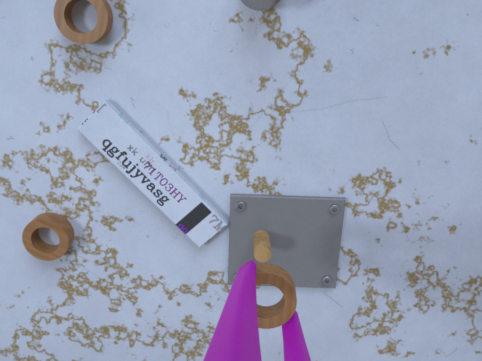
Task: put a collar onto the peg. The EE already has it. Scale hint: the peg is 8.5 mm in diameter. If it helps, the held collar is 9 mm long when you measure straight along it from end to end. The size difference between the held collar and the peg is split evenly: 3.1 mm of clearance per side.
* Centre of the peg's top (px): (262,254)
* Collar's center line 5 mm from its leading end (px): (265,296)
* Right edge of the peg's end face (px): (271,254)
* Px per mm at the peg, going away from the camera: 1.8
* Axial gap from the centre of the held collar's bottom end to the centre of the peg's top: 39.5 mm
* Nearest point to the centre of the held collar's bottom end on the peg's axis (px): (266,300)
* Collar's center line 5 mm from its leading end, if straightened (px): (266,296)
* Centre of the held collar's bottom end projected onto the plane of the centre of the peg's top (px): (262,245)

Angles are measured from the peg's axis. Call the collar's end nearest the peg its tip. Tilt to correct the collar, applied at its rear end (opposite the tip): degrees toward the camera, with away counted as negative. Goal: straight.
-4.1°

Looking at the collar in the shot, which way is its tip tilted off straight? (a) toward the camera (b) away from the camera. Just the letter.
b

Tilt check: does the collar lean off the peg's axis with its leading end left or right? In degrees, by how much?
Right, 2.6 degrees

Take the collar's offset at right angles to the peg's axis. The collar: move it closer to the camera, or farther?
Farther

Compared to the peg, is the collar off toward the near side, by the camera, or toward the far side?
Toward the near side, 4.9 mm.
